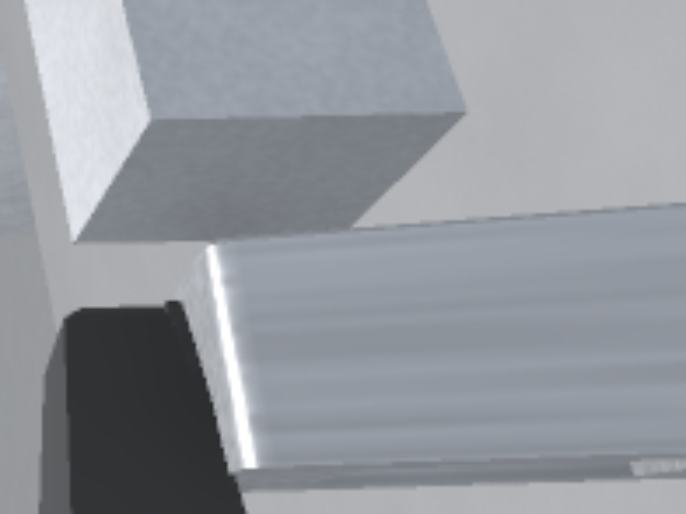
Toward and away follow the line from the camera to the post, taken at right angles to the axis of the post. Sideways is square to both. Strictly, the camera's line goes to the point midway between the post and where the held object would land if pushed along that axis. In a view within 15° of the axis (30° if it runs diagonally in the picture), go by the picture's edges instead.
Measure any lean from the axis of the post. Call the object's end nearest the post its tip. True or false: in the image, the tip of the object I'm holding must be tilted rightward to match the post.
False

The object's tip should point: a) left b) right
a

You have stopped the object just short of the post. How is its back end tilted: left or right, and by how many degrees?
Left, 4.6°

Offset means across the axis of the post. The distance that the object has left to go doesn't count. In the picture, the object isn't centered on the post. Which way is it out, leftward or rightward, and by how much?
Rightward, 10.4 mm

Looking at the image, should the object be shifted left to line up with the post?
Yes

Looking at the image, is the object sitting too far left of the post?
No

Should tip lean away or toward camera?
away
